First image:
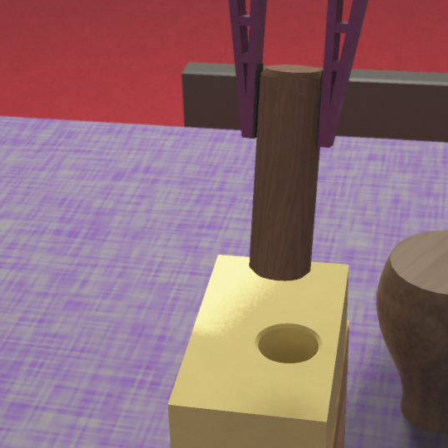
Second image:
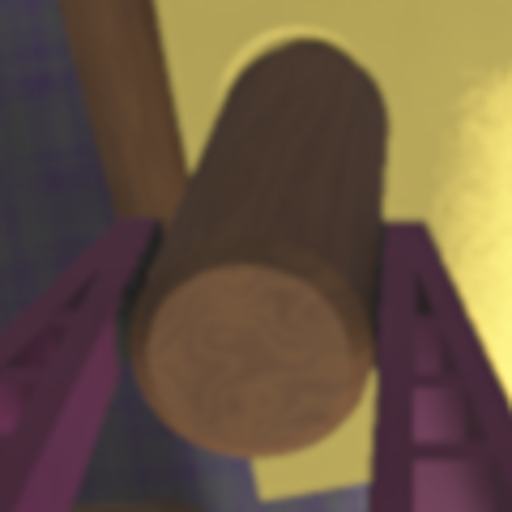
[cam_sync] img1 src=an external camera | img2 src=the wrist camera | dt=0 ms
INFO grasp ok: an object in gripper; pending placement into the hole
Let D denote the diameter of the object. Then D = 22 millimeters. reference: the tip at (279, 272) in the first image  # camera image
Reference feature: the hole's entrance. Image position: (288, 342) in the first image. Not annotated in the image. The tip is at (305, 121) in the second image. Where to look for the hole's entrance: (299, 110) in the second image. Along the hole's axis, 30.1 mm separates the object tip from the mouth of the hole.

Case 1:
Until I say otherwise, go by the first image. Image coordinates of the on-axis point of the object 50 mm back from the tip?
(288, 136)
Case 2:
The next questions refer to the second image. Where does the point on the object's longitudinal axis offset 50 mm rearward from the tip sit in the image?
(271, 262)
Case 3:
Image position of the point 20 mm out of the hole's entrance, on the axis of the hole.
(285, 114)
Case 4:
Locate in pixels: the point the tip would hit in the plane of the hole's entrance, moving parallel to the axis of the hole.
(324, 113)
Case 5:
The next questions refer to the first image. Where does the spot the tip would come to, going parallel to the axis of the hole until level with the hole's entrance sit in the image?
(279, 339)
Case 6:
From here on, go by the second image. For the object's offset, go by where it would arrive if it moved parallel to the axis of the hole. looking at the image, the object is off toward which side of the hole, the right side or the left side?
the right side
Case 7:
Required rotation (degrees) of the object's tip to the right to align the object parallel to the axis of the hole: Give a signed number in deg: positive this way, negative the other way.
1
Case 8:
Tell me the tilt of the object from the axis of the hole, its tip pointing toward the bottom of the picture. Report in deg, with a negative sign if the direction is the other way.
-15
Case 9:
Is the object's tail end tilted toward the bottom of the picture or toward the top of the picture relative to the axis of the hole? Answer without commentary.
down
